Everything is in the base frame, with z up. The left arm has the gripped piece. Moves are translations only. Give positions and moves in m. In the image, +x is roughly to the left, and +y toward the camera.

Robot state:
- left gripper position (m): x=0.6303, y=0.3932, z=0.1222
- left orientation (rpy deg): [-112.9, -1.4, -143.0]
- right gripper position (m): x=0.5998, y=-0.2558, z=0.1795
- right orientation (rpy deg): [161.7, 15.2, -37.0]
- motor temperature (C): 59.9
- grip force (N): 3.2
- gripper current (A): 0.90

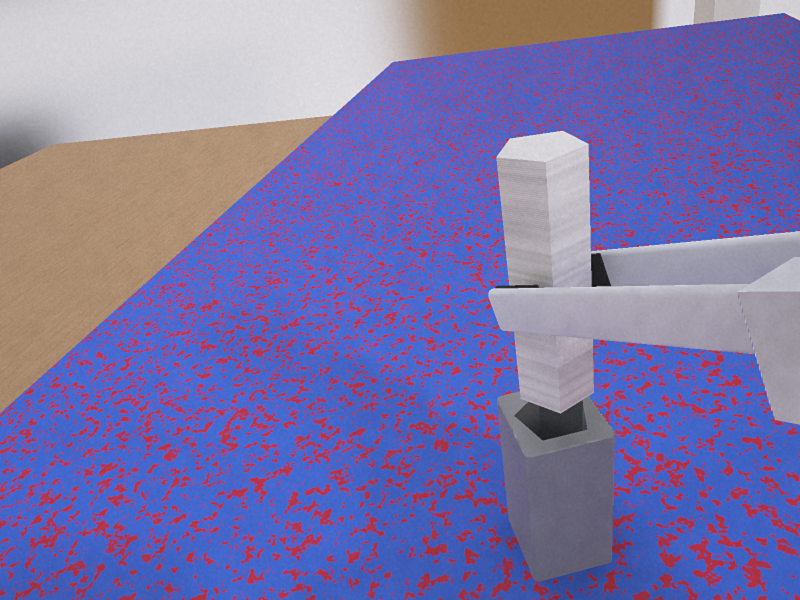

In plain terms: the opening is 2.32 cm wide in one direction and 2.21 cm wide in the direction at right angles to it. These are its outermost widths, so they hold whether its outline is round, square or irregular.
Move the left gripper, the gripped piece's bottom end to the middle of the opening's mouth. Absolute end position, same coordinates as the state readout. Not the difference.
x=0.6315, y=0.3936, z=0.1118
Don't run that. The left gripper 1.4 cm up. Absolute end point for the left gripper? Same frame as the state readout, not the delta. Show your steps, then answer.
Now at x=0.6303, y=0.3932, z=0.1222
Move by x=0.0000, y=0.0000, z=0.0140
x: 0.6303 + 0.0000 = 0.6303
y: 0.3932 + 0.0000 = 0.3932
z: 0.1222 + 0.0140 = 0.1362
Final answer: x=0.6303, y=0.3932, z=0.1362
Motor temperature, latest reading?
59.9 C
